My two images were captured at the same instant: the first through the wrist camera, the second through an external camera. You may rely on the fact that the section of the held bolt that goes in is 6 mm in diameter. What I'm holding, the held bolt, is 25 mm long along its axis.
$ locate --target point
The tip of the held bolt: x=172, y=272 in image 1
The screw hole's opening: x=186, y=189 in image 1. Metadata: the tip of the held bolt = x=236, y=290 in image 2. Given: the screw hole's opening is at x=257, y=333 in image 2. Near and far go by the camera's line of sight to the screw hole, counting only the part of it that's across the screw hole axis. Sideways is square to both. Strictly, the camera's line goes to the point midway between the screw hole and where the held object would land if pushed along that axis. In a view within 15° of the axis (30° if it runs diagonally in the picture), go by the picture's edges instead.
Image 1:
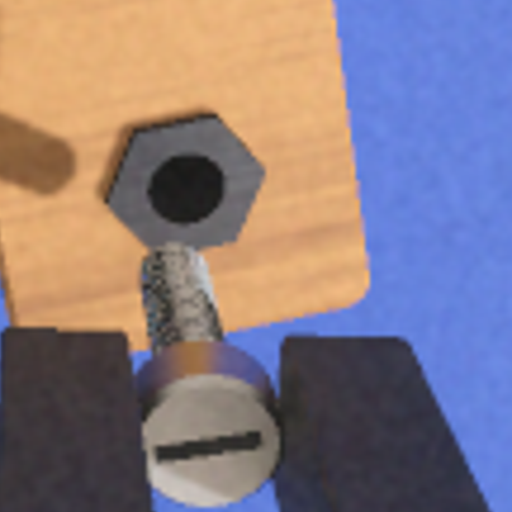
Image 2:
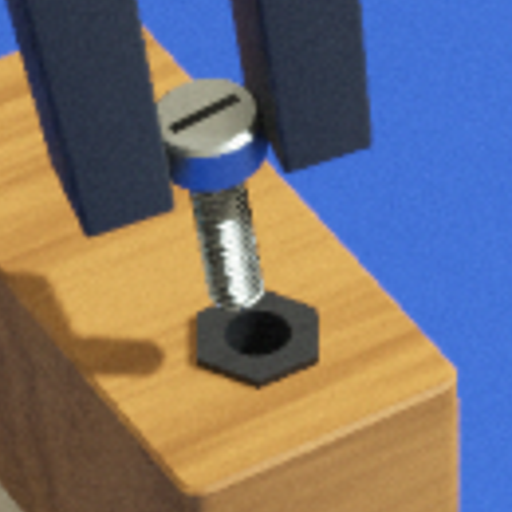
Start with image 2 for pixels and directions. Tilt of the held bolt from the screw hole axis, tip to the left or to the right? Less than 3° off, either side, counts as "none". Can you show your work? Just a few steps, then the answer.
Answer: Tip at x=236, y=290
20 mm back along its center line: x=211, y=150
If it were straight, that would be at x=228, y=143
The difference has a component of 18.1 px to the left
At about 10.06 px/mm, that's 18.1 / 10.06 = 1.8 mm
Its back end leans asin(1.8 / 20) = 5° that way, so its tip points to the right
So: right

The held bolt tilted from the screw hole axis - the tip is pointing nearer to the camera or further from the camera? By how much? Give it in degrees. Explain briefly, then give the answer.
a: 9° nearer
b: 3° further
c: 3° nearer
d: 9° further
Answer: If it were straight, the held bolt would be seen about 48° from end-on
It's seen about 45° from end-on
Its back end leans 48 - 45 = 3° nearer to the camera, so its tip points further from the camera
So: b

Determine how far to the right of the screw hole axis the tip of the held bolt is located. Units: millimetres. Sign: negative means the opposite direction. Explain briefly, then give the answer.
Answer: Tip at x=236, y=290, screw hole at x=257, y=333
Gap along the axis ≈ 9.5 mm
Pushed straight in, it lands at x=239, y=358
Its miss has a component of 19.5 px to the left
Scale that way ≈ 9.71 px/mm
Offset = 19.5 / 9.71 = 2.0 mm
So: -2.0

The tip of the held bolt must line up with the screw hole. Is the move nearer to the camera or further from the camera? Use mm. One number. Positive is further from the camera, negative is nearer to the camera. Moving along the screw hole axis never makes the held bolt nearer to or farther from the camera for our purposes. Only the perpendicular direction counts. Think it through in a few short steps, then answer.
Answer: Image 2: tip at x=236, y=290, screw hole at x=257, y=333
Image 1: tip at x=172, y=272, screw hole at x=186, y=189
Let g be the gap along the axis, d the offset away from image 2's camera, and s the offset to the right in image 2
s ≈ -2.0 mm
In image 2 it looks 4.4 mm out along the axis: 0.73 g + 0.68 d = 4.4
In image 1 it looks 5.9 mm out along the axis: 0.49 g - 0.65 d + 0.58 s = 5.9
Solving: g = 9.5 mm, d = -3.7 mm
So: +3.7
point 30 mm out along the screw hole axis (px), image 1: x=270, y=372
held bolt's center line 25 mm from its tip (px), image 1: x=208, y=446
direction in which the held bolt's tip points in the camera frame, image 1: [0.03, -0.33, 0.94]
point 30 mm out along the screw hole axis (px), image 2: x=247, y=114
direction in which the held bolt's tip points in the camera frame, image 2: [0.07, 0.70, 0.71]
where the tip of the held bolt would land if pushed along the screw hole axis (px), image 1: x=151, y=220
